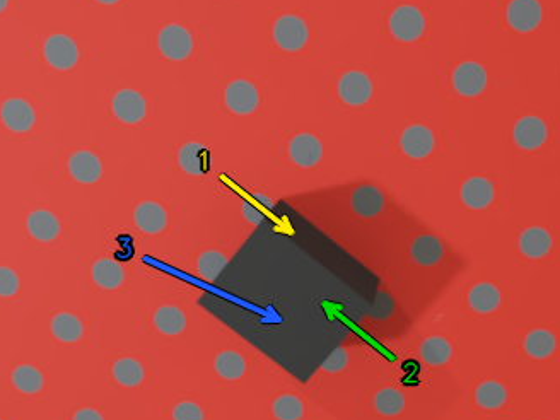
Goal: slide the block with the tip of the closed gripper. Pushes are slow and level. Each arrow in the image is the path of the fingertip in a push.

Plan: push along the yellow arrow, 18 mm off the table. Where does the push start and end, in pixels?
From [222, 176] to [290, 231]

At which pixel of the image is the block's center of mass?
[292, 289]

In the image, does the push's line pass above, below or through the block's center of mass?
Above it

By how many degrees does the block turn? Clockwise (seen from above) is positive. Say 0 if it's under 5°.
20
